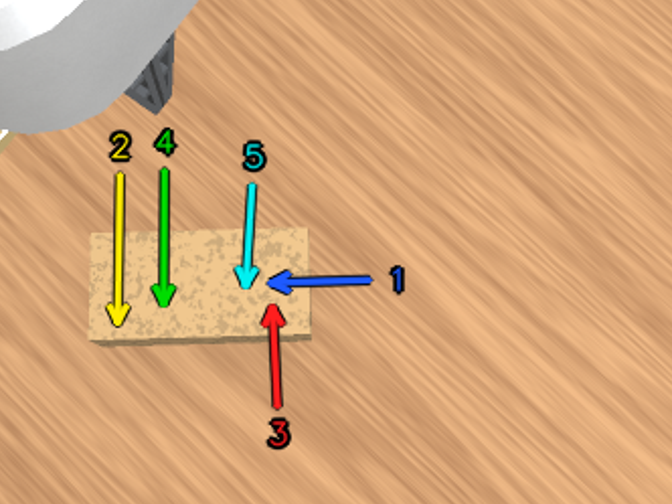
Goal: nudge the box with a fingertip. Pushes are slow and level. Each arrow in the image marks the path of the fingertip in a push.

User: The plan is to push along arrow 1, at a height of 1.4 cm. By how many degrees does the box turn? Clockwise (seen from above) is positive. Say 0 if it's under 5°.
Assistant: 0
